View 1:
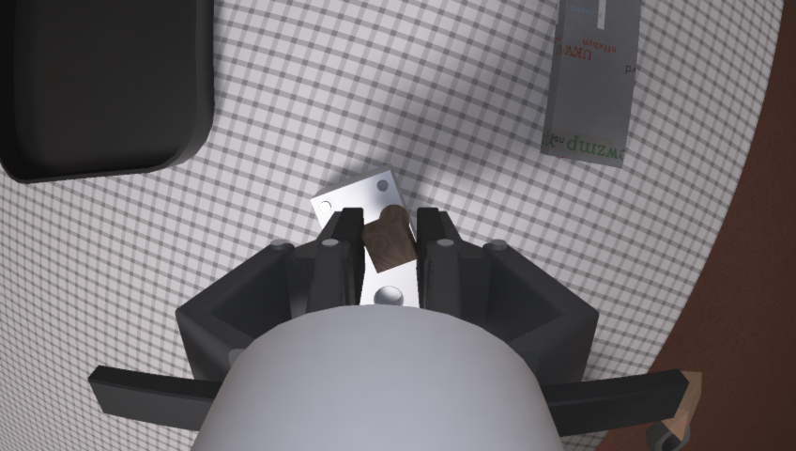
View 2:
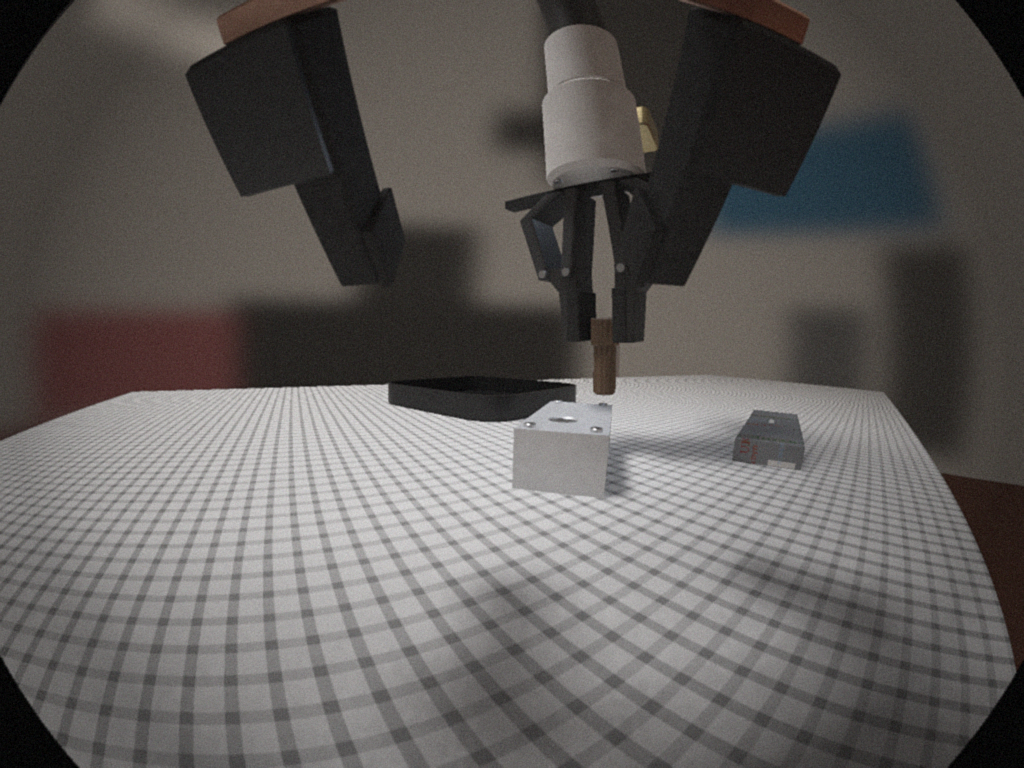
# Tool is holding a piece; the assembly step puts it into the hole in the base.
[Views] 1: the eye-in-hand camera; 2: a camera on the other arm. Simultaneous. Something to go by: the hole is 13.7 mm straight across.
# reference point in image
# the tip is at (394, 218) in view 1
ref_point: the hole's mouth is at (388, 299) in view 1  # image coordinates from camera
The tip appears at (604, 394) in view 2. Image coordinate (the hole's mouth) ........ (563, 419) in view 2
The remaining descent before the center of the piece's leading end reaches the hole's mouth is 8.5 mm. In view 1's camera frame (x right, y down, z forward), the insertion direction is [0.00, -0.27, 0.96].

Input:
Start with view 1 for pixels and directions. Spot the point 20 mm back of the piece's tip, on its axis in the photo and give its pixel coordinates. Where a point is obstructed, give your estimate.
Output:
(392, 230)
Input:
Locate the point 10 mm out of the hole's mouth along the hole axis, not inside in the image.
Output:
(388, 308)
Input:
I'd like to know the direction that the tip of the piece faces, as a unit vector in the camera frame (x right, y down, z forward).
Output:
[0.03, -0.26, 0.97]
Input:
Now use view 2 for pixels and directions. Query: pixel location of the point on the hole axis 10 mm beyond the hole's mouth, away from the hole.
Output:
(564, 398)
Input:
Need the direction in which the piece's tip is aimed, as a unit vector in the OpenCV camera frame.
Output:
[0.00, 1.00, 0.05]
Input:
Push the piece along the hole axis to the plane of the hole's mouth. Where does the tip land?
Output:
(603, 409)
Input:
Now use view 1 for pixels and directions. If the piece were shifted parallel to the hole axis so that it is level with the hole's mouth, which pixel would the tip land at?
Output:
(394, 213)
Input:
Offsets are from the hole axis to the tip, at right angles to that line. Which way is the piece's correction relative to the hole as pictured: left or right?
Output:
Left
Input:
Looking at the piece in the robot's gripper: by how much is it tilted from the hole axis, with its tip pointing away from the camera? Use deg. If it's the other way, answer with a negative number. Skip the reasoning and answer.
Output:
1
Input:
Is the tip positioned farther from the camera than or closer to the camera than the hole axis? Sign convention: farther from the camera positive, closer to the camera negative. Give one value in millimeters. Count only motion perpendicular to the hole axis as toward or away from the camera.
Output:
-43
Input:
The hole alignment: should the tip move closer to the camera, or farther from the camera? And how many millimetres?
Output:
43 mm farther
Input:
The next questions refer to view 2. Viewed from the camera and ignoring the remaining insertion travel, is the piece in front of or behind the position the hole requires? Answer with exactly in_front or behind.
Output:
behind
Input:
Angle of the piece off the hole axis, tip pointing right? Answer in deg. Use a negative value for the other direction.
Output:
2
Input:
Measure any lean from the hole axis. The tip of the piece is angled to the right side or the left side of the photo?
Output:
It is angled to the right side.
